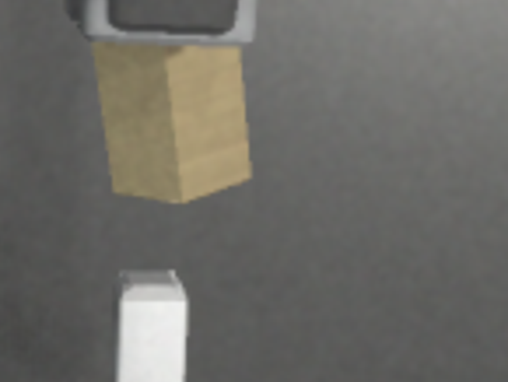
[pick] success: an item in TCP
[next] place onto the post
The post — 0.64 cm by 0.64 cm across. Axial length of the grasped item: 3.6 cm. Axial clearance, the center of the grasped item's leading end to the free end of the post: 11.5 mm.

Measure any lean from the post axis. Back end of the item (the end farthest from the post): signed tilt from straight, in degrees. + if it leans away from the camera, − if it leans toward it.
-12°

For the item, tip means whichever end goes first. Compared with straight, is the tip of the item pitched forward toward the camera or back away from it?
The tip is pitched back away from the camera.

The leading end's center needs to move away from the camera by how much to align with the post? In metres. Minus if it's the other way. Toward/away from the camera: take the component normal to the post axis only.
0.0053

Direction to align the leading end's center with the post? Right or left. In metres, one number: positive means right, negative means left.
-0.0023

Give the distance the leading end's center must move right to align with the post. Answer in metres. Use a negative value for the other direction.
-0.0023

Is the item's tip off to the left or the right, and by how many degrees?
The right, 8°

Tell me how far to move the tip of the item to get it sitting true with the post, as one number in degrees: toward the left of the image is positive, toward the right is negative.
8°

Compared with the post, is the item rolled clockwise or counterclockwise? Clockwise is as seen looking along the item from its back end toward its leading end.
Counterclockwise

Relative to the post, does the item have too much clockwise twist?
No.

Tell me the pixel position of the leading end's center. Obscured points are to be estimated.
(181, 172)

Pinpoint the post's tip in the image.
(150, 278)

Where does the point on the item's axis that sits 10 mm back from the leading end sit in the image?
(168, 62)

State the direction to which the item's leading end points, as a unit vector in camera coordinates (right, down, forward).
[0.17, 0.90, 0.41]

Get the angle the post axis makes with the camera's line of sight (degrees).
71

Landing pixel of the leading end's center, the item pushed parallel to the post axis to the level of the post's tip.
(175, 299)

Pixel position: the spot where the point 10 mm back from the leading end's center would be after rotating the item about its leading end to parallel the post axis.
(186, 55)

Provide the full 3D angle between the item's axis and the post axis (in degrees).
14
